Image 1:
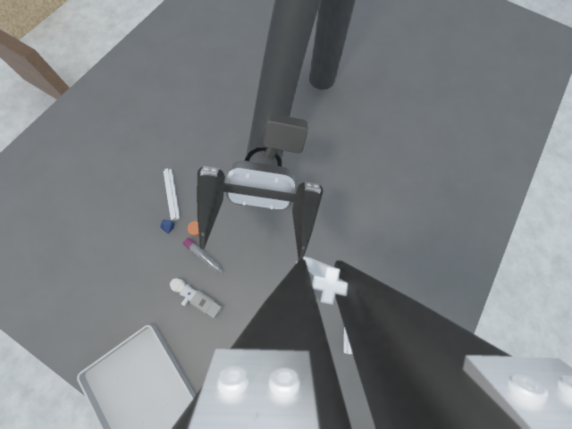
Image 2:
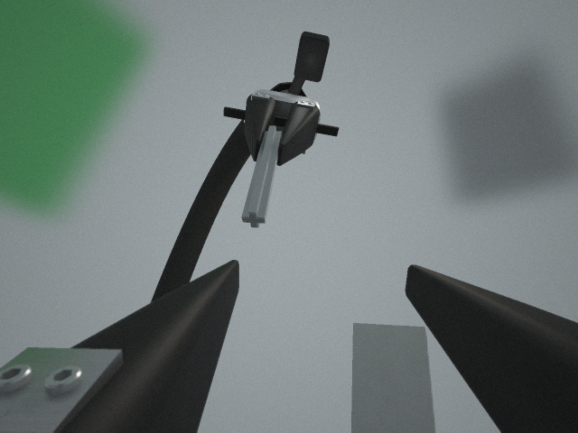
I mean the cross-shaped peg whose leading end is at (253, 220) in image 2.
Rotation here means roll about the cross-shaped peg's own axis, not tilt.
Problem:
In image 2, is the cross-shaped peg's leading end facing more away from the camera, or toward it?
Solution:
Toward
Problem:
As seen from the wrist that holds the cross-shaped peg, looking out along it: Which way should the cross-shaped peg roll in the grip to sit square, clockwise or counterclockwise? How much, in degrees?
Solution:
11° counterclockwise
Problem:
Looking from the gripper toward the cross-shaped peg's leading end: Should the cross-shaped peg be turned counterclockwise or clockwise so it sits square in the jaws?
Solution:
Counterclockwise
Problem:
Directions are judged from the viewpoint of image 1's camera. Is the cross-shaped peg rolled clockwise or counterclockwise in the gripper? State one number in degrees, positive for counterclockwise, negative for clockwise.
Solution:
-11
